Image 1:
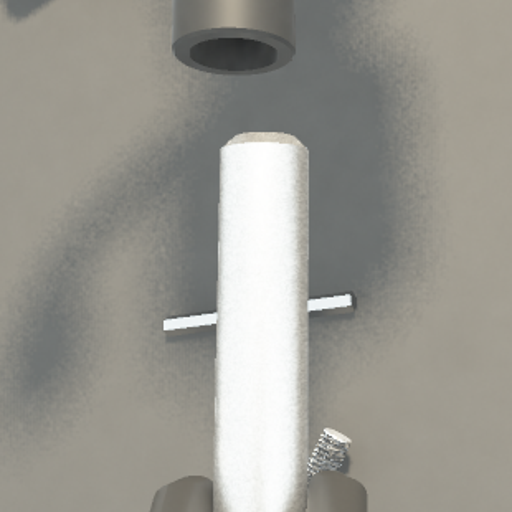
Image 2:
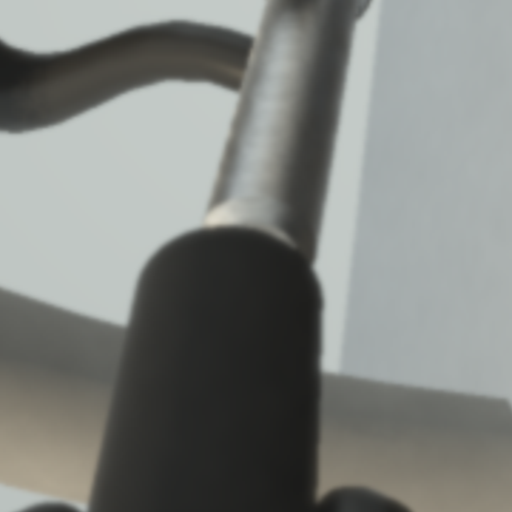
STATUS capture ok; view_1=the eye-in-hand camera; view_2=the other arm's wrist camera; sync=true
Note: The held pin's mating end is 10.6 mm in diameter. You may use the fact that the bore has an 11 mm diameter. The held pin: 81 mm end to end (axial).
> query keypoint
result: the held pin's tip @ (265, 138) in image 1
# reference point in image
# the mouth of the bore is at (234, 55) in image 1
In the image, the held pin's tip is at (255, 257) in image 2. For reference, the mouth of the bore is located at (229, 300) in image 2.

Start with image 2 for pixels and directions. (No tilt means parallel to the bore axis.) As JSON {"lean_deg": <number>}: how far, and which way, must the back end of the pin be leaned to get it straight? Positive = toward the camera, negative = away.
{"lean_deg": -2}
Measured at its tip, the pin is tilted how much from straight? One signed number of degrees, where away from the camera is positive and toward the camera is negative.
+2°
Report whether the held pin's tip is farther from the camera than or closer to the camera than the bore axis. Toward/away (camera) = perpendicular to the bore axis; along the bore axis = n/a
farther
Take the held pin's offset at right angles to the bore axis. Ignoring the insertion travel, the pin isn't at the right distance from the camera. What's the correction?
Bring it closer to the camera.
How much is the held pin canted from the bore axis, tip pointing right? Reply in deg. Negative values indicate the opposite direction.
-4
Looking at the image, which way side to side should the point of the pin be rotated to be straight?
Right
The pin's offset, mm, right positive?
1.8 mm
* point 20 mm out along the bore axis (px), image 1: (232, 214)
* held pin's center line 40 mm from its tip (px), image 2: (307, 30)
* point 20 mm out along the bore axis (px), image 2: (246, 162)
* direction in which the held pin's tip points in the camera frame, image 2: [-0.06, 0.43, -0.90]
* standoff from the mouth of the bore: 10.5 mm
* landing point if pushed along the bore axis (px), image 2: (247, 335)
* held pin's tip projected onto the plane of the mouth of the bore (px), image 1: (264, 57)
